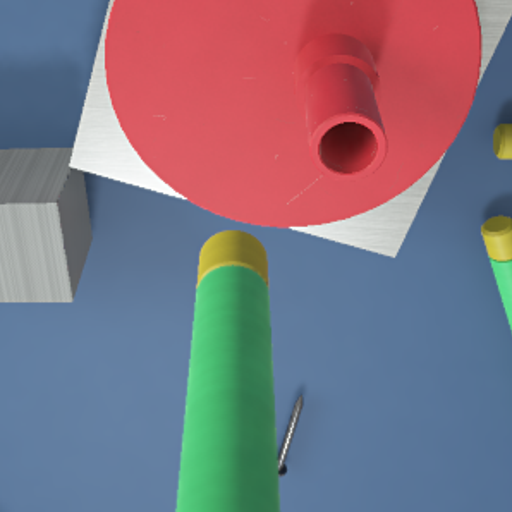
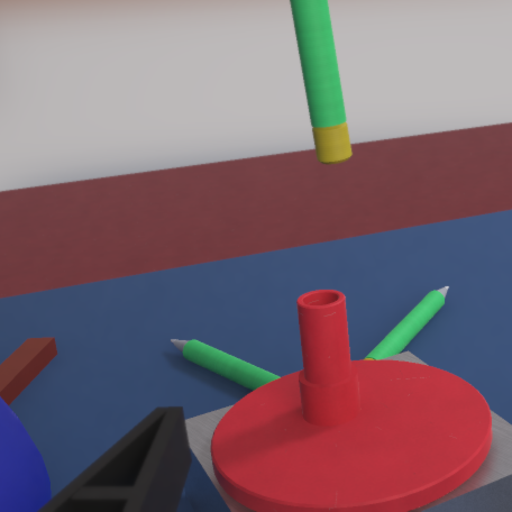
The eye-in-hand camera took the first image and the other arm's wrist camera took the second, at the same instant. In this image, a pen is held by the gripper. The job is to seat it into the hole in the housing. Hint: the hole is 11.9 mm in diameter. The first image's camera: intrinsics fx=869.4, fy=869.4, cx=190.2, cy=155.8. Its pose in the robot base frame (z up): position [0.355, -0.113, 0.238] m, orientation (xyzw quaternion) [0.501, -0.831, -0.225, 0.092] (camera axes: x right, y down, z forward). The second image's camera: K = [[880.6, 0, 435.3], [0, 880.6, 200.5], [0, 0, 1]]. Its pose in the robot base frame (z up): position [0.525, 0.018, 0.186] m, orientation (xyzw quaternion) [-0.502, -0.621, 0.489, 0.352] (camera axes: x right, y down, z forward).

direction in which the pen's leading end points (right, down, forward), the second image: [0.12, 0.94, 0.32]
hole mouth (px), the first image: [348, 148]
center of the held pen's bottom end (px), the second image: [335, 160]
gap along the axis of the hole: 51.0 mm
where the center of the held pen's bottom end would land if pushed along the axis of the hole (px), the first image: [240, 114]
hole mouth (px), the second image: [320, 298]
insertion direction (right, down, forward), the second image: [0.05, 0.96, 0.27]
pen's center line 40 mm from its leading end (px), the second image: [312, 22]
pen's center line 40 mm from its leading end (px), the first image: [229, 439]
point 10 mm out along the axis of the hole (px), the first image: [353, 172]
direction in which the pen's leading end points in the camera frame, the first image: [0.06, -0.39, 0.92]

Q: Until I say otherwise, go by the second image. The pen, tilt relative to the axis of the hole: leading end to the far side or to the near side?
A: far side
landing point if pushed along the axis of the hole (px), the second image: [349, 321]

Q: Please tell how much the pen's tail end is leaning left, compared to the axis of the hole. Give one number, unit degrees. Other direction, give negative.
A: +4

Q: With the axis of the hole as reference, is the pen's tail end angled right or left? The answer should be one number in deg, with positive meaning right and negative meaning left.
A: -4
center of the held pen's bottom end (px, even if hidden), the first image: [233, 256]
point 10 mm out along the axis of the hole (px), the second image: [318, 269]

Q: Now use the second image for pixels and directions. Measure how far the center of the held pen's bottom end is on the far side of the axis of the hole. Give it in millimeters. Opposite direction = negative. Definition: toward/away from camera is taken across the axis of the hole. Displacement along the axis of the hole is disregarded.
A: -21.8

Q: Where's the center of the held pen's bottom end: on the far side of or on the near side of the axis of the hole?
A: near side

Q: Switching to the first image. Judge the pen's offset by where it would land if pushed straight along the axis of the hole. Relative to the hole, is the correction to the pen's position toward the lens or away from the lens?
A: Away from the lens

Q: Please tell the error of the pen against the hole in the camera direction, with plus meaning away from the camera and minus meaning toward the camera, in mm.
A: -9.7 mm
